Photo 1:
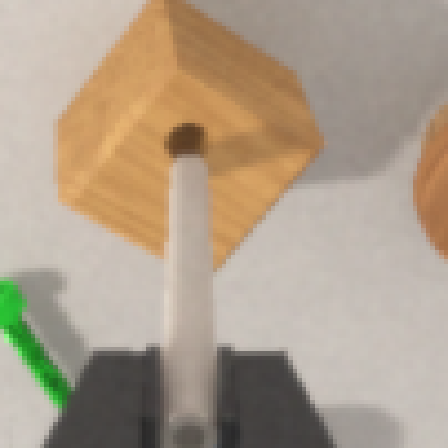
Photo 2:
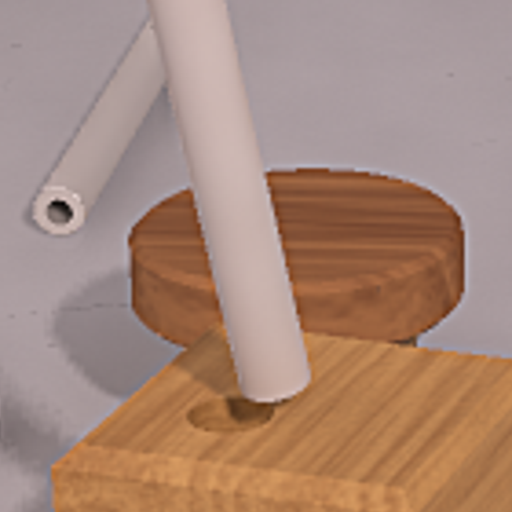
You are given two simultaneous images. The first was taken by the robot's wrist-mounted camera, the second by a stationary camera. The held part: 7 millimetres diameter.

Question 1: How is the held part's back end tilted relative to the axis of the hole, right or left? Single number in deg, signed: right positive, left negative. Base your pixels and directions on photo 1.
-4
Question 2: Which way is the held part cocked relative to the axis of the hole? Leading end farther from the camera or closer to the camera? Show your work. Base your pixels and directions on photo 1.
If it were straight, the held part would be seen about 31° from end-on
It's seen about 20° from end-on
Its back end leans 31 - 20 = 11° closer to the camera, so its leading end points farther from the camera
So: Farther
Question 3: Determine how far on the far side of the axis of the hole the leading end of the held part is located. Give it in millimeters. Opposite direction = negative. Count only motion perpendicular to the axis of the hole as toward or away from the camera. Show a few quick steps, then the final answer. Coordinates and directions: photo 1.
Photo 1: leading end at [189, 172], hole at [187, 143]
Photo 2: leading end at [275, 381], hole at [230, 414]
Let g be the gap along the axis, d the offset away from photo 1's camera, and s the offset to the right in photo 1
s ≈ -0.8 mm
In photo 1 it looks 5.4 mm out along the axis: 0.49 g + 0.87 d = 5.4
In photo 2 it looks 3.0 mm out along the axis: 0.91 g + 0.15 d + 0.39 s = 3.0
Solving: g = 2.9 mm, d = 4.6 mm
So: 4.6
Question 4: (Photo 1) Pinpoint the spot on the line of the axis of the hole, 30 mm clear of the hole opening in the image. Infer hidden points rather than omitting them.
[206, 231]
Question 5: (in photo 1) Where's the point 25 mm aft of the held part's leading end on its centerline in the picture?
[189, 223]
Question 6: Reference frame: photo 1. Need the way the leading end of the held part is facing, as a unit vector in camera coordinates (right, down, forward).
[-0.01, -0.31, 0.95]
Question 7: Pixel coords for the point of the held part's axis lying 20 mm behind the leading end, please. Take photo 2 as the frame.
[235, 209]
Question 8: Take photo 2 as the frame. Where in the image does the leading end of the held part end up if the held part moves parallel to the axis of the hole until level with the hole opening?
[277, 408]
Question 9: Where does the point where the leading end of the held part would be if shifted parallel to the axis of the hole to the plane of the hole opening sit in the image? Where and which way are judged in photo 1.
[188, 165]
